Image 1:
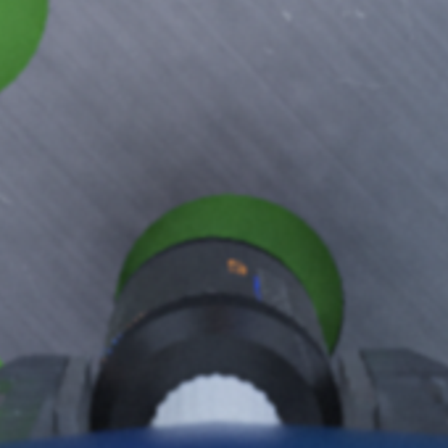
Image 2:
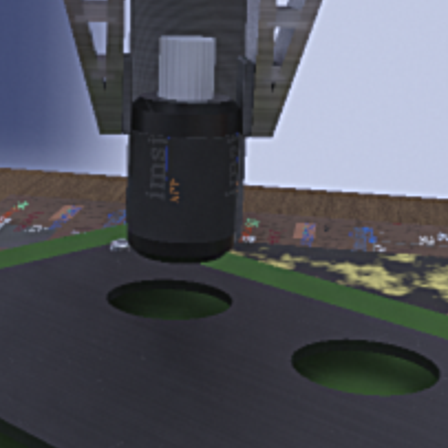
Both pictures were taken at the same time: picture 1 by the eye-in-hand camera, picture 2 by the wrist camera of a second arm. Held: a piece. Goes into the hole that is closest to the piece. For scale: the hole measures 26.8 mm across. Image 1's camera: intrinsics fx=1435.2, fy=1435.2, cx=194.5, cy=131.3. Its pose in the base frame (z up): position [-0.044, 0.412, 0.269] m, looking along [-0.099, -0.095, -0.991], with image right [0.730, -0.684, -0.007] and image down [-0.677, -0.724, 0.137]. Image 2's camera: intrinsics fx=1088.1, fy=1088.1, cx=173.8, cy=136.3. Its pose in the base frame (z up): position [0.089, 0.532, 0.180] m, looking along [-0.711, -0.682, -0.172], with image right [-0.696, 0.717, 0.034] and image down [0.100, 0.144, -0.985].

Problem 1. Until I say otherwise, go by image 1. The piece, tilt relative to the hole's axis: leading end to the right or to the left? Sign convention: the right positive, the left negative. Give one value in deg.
0
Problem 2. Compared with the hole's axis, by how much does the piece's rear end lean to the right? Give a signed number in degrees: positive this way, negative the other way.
0
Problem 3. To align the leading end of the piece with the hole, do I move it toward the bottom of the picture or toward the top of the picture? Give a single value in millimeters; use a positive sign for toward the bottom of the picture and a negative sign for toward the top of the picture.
0
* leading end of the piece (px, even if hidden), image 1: (213, 333)
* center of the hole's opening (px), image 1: (229, 307)
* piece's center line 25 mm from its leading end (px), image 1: (215, 409)
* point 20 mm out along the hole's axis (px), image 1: (232, 357)
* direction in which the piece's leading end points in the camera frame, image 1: [0.01, -0.14, 0.99]
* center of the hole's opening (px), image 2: (169, 298)
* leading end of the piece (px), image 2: (180, 251)
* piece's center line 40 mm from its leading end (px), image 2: (187, 62)
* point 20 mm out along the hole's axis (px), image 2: (172, 206)
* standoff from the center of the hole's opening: 10 mm
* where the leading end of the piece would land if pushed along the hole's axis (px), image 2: (178, 298)
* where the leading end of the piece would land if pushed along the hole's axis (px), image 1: (213, 309)
